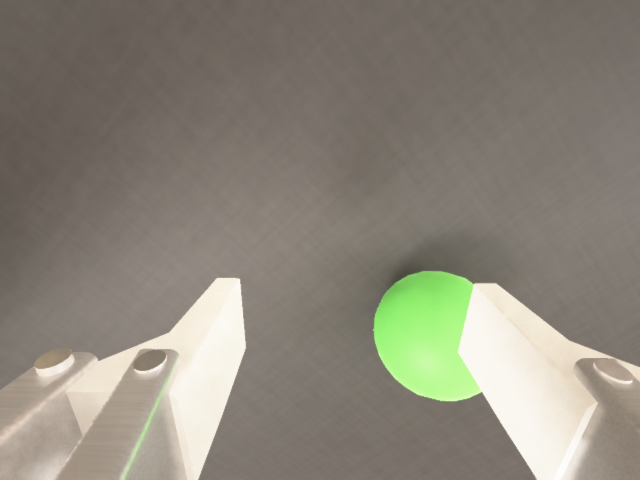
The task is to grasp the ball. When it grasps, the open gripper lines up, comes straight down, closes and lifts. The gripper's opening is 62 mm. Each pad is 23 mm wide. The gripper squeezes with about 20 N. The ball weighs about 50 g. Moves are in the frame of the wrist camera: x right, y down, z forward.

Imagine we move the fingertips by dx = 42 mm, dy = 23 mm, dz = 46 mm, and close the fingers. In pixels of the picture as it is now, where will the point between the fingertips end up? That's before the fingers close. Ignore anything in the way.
(438, 343)

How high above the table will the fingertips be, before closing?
33 mm

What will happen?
It's held firmly, and lifts cleanly.
